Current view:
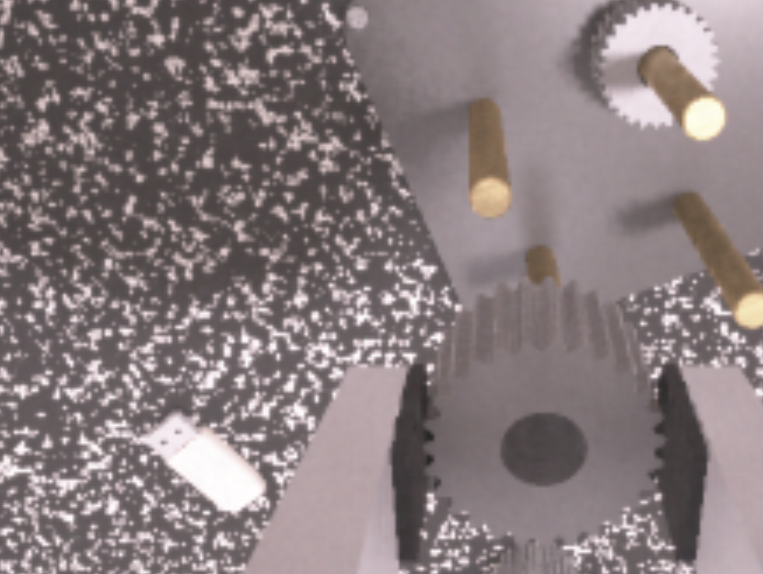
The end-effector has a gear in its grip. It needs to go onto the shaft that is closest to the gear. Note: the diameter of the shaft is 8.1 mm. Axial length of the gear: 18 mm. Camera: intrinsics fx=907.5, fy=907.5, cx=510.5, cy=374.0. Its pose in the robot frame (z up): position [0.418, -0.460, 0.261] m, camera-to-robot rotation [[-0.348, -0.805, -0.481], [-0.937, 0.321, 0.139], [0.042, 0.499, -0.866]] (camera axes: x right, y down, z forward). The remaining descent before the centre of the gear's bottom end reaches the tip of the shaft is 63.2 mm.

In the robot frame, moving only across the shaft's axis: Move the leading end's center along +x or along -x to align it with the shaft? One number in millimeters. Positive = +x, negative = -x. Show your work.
Move right ≈ -4.6 mm, along [-0.26, -0.97, 0.00]
Move farther from the camera ≈ -2.4 mm, along [-0.97, 0.26, 0.00]
x: -4.6 × -0.26 + -2.4 × -0.97 = 3.5 mm
=> 3.5
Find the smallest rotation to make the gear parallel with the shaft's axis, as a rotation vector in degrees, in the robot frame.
[1, -3, 0]
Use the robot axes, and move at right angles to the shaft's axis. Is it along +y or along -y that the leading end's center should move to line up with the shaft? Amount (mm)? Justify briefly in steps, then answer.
Move right ≈ -4.6 mm, along [-0.26, -0.97, 0.00]
Move farther from the camera ≈ -2.4 mm, along [-0.97, 0.26, 0.00]
y: -4.6 × -0.97 + -2.4 × 0.26 = 3.8 mm
=> +y, 3.8 mm
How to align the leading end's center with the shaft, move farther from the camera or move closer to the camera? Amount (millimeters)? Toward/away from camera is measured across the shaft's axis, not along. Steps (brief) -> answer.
Leading end at (539, 374), shaft at (490, 198)
Gap along the axis ≈ 63.2 mm
Pushed straight on, it lands at (516, 208)
Its miss has a component of 11.9 px farther from the camera
Scale that way ≈ 5.07 px/mm
Offset = 11.9 / 5.07 = 2.3 mm
=> closer, 2.3 mm
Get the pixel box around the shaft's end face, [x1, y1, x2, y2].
[471, 180, 509, 216]
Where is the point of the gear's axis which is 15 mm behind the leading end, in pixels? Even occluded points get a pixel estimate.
(542, 434)
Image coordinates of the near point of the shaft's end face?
(488, 180)
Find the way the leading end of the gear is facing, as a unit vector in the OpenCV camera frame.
[0.00, -0.46, 0.89]
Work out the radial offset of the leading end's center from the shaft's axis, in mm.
5.2 mm
